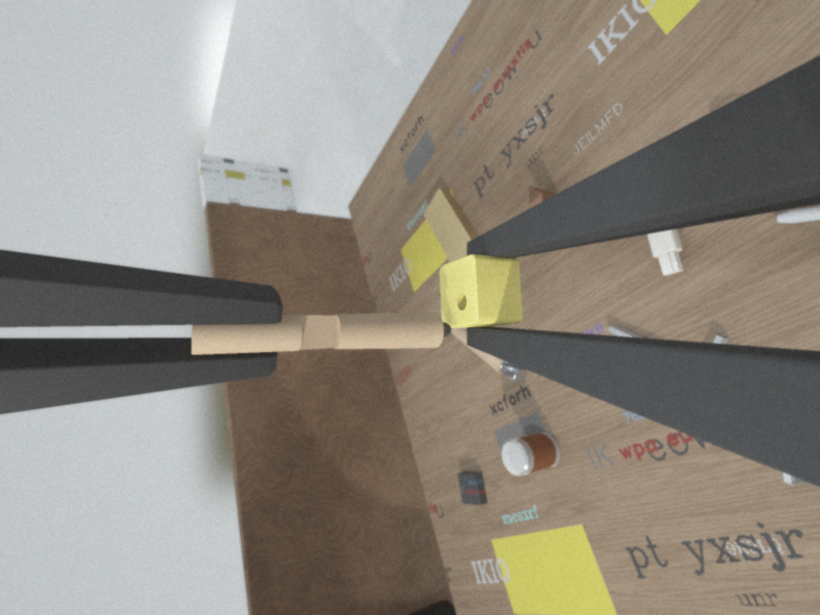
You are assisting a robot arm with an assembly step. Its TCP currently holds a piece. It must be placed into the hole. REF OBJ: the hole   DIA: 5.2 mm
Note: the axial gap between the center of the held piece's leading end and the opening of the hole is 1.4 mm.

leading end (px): x=448, y=329
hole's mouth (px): x=461, y=301
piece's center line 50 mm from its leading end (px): x=281, y=332
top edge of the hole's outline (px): x=461, y=293
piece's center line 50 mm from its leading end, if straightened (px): x=280, y=331
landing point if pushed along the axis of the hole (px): x=452, y=329
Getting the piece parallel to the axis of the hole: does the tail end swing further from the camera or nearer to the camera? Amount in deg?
0 degrees
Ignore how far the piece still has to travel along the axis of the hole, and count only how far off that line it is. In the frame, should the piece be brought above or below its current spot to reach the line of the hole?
Above
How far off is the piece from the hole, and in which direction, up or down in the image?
8.3 mm down
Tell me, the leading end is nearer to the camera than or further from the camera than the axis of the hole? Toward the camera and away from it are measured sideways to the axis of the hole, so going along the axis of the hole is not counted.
further
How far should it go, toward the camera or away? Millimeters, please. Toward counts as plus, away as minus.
+5.3 mm
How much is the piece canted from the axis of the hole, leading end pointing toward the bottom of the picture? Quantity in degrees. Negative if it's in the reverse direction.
0
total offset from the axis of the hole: 9.9 mm
